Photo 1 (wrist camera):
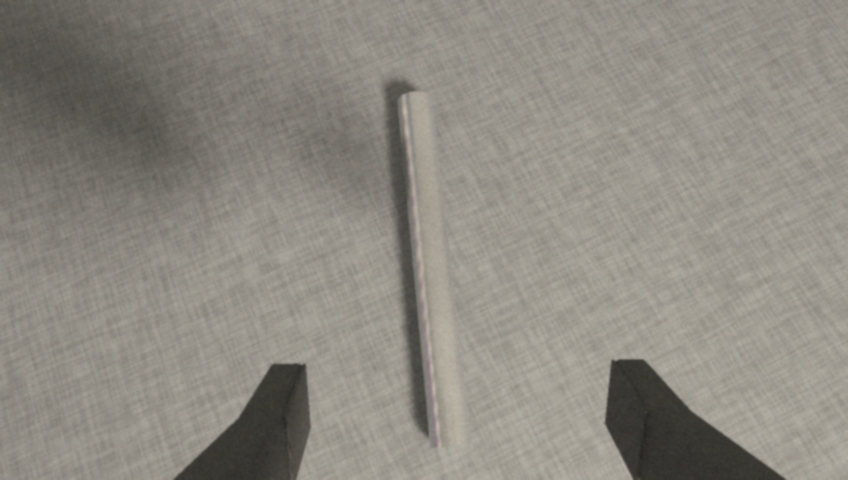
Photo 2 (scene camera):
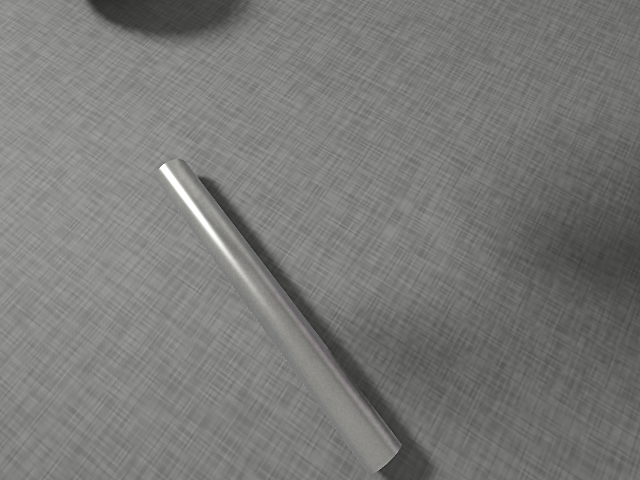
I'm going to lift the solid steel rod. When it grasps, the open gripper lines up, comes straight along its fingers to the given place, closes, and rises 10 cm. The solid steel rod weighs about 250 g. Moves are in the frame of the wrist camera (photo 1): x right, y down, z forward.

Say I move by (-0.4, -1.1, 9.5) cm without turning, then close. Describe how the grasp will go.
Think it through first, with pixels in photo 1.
Open fingertips: (345, 308) and (525, 306)
Their height above the table: 1.3 cm
Way in: clear.
The fingers overlap it by 1.0 cm from their tips.
Width at the pads: 1.5 cm
Once gripped, the pads press on it about 5° from head-on.
Weight: about 250 g
Center of mass: (431, 257)
The pads can hold that.
Answer: It's held firmly, and lifts cleanly.

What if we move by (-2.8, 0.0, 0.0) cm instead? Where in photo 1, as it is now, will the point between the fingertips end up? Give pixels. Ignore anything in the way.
(347, 394)

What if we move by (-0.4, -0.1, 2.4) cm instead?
(440, 369)

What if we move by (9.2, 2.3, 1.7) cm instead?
(783, 458)
